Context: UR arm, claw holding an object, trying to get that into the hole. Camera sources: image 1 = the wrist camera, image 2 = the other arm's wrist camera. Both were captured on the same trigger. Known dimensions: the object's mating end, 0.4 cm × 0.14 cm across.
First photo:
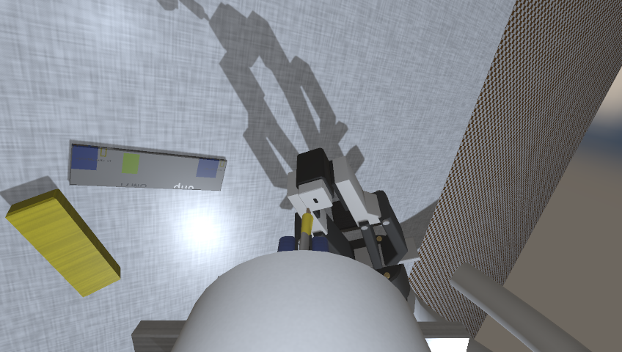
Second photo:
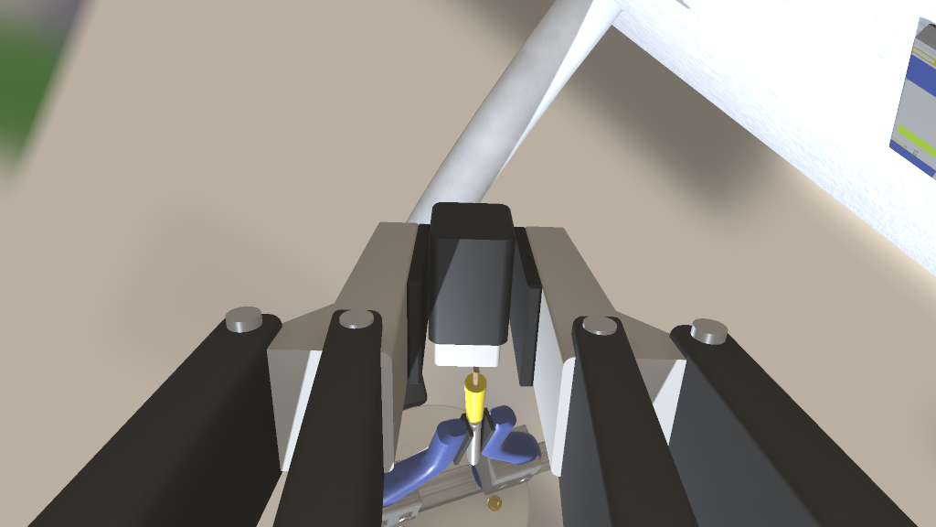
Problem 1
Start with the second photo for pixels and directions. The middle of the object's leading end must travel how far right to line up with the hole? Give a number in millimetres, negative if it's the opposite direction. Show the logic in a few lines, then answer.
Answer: Tip at (476, 367), hole at (466, 345)
Gap along the axis ≈ 8.8 mm
Pushed straight in, it lands at (477, 337)
Its miss has a component of 10.7 px right
Scale that way ≈ 4.11 px/mm
Offset = 10.7 / 4.11 = 2.6 mm
=> -2.6
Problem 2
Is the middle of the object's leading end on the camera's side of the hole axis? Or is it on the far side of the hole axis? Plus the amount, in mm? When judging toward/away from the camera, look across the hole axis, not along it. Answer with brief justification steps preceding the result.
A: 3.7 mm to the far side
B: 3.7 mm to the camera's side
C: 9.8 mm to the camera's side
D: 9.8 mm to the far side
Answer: The second photo: tip at (476, 367), hole at (466, 345)
The first photo: tip at (308, 210), hole at (315, 200)
Let g be the gap along the axis, d the offset away from the second photo's camera, and s the offset to the right in the second photo
s ≈ 2.6 mm
In the second photo it looks 5.2 mm out along the axis: 0.83 g - 0.56 d + 0.01 s = 5.2
In the first photo it looks -3.8 mm across the axis (right is positive): -0.38 d - 0.92 s = -3.8
Solving: g = 8.7 mm, d = 3.7 mm
=> A
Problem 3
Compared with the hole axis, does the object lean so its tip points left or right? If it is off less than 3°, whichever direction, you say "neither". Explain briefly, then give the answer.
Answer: Tip at (476, 367)
30 mm back along its center line: (473, 441)
If it were straight, that would be at (471, 456)
The difference has a component of 1.7 px right
At about 3.58 px/mm, that's 1.7 / 3.58 = 0.5 mm
Its tail end leans asin(0.5 / 30) = 1° that way, so its tip points left
=> neither
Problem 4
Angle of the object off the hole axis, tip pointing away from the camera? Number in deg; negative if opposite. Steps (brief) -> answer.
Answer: Tip at (476, 367)
30 mm back along its center line: (473, 441)
If it were straight, that would be at (471, 456)
The difference has a component of 14.1 px away from the camera
At about 2.59 px/mm, that's 14.1 / 2.59 = 5.4 mm
Its tail end leans asin(5.4 / 30) = 10° that way, so its tip points towards the camera
=> -10
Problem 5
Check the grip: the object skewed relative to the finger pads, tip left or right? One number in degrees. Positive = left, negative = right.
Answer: 5
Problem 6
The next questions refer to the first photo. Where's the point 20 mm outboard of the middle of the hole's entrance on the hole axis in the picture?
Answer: (316, 230)
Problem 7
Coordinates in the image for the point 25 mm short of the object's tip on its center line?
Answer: (304, 246)
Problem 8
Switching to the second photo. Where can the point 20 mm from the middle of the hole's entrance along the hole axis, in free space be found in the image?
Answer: (463, 411)
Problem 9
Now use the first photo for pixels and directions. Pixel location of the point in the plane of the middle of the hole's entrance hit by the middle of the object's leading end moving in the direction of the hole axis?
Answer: (308, 198)
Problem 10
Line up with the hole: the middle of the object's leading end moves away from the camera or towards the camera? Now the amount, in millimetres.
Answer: away, 2.4 mm
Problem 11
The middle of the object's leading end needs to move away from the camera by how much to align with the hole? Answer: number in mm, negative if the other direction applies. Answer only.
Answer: 2.4
